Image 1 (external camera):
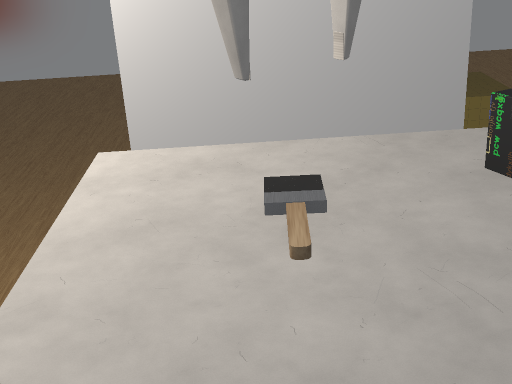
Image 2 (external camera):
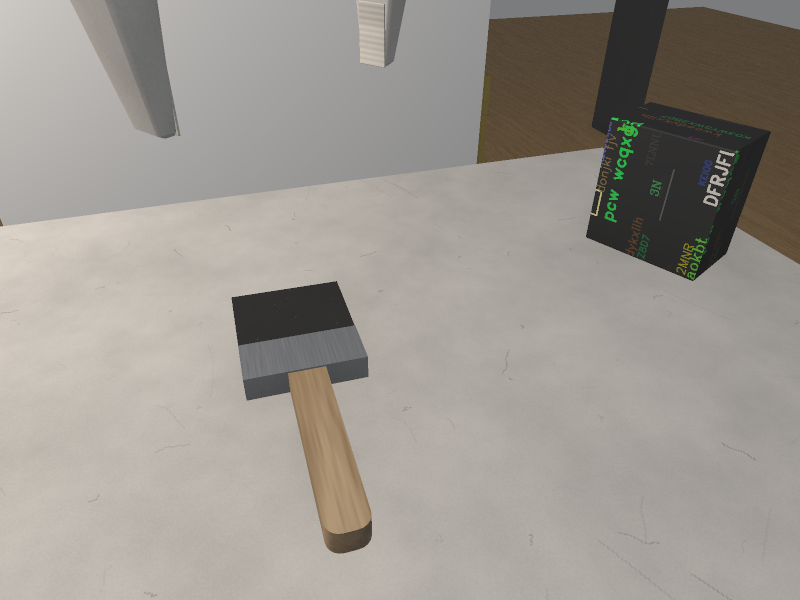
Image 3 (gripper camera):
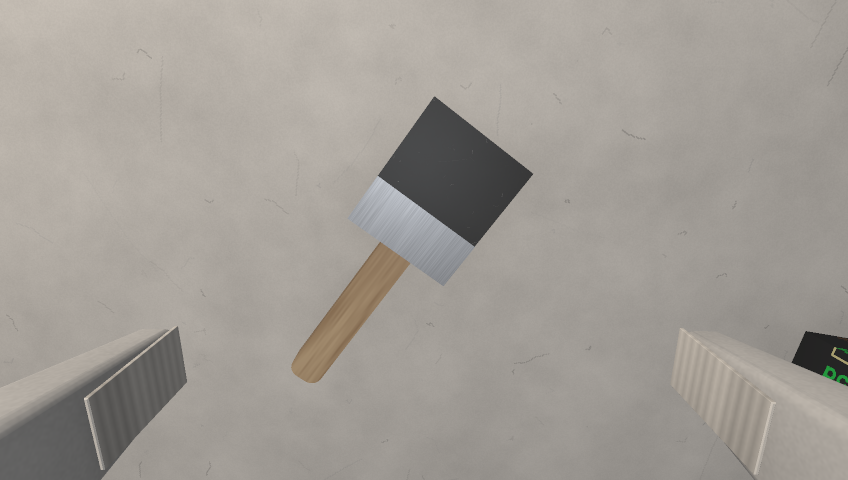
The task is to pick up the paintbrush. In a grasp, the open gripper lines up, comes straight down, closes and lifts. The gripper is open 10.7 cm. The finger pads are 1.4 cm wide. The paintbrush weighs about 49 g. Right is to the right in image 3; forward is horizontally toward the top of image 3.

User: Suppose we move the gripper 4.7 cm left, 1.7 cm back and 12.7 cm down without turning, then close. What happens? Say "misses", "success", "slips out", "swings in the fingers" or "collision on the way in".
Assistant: collision on the way in

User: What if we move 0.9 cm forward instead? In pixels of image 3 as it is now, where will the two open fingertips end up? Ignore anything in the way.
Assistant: (177, 316) and (682, 318)

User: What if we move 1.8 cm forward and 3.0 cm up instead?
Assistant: (48, 347) and (812, 351)

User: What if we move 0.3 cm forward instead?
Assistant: (183, 341) and (678, 343)

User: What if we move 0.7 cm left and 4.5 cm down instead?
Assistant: (238, 281) and (574, 282)
